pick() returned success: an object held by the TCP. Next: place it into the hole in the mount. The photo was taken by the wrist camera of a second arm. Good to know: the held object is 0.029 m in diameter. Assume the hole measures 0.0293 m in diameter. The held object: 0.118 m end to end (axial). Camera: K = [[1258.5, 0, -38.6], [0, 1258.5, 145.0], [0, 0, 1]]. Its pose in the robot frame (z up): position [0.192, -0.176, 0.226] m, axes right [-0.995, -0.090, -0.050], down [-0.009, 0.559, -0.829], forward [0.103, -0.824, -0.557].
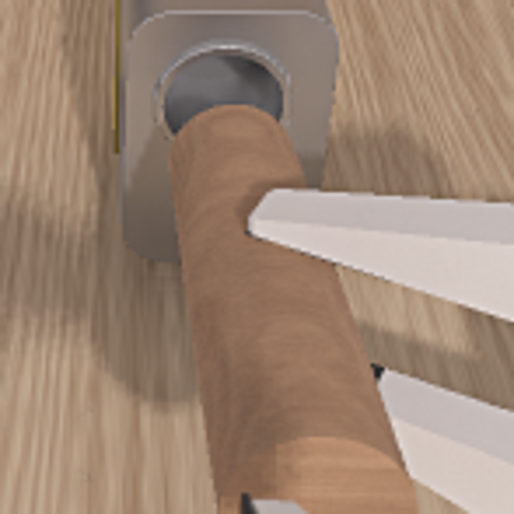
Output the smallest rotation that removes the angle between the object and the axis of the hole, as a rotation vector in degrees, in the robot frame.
[-8, 0, -1]

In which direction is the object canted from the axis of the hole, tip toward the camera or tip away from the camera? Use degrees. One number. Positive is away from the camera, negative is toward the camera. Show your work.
Tip at x=230, y=161
50 mm back along its center line: x=258, y=274
If it were straight, that would be at x=252, y=303
The difference has a component of 26.6 px toward the camera
At about 3.85 px/mm, that's 26.6 / 3.85 = 6.9 mm
Its back end leans asin(6.9 / 50) = 8° that way, so its tip points away from the camera
Answer: 8

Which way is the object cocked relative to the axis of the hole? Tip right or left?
left

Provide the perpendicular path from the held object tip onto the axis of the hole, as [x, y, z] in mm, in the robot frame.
[0.1, 0.0, 1.2]

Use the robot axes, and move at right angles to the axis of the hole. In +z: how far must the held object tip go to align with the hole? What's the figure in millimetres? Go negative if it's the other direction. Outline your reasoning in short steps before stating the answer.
Move right ≈ 0.1 mm, along [-0.98, 0.00, 0.19]
Move away from the camera ≈ -1.2 mm, along [-0.19, 0.00, -0.98]
z: 0.1 × 0.19 + -1.2 × -0.98 = 1.2 mm
Answer: 1.2

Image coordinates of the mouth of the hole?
x=223, y=106

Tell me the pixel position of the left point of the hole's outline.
x=164, y=115

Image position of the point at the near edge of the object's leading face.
x=222, y=105

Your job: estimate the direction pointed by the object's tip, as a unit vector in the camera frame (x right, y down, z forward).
[0.08, -0.43, 0.90]

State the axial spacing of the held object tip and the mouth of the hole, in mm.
22.0 mm

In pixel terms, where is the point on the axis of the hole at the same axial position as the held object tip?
x=230, y=157

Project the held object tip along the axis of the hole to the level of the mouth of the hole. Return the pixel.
x=223, y=110
